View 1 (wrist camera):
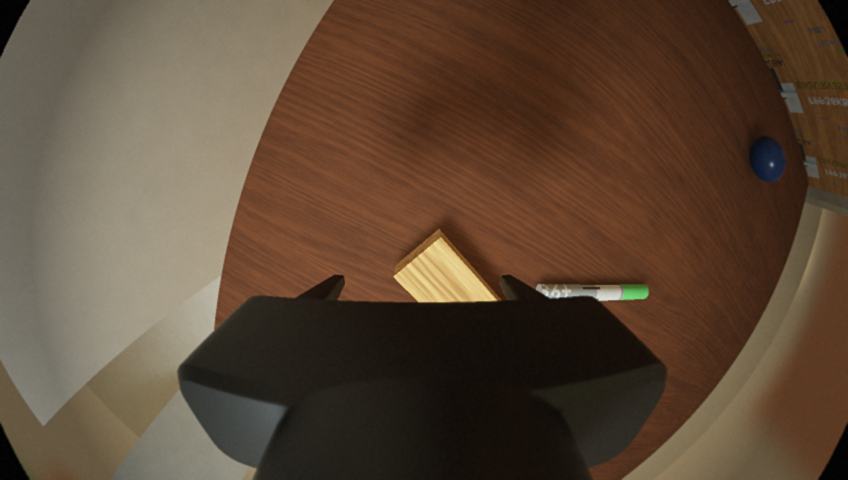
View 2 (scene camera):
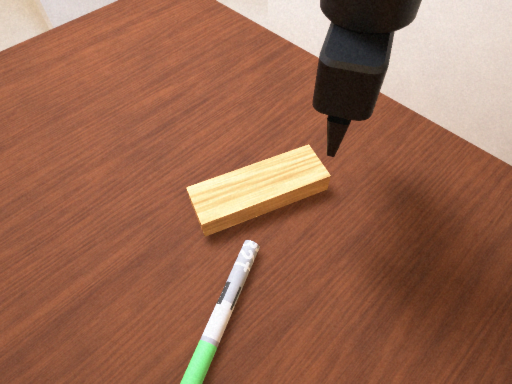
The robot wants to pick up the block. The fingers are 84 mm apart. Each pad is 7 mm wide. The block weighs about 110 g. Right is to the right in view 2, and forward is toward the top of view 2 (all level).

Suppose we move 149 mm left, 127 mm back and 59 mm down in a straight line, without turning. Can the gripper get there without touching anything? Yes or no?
Yes
